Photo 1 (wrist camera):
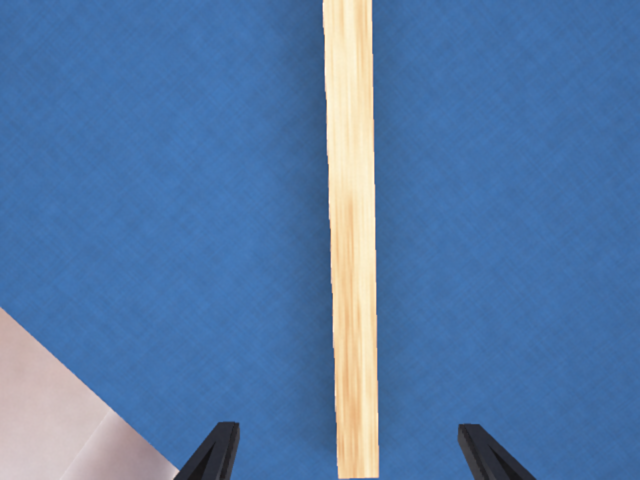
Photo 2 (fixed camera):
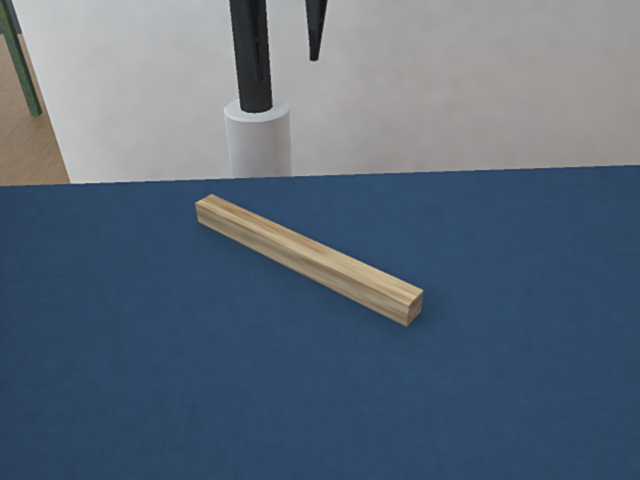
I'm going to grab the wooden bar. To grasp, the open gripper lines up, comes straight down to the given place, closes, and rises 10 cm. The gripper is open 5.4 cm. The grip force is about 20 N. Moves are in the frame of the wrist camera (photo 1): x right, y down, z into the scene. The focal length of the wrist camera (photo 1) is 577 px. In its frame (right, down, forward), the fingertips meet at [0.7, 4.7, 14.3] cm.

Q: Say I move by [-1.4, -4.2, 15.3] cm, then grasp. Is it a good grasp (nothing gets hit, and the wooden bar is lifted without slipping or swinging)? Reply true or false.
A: false

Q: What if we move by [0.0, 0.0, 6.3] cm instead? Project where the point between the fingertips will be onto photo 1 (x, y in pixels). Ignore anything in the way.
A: [340, 372]

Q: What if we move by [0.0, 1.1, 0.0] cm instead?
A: [348, 475]
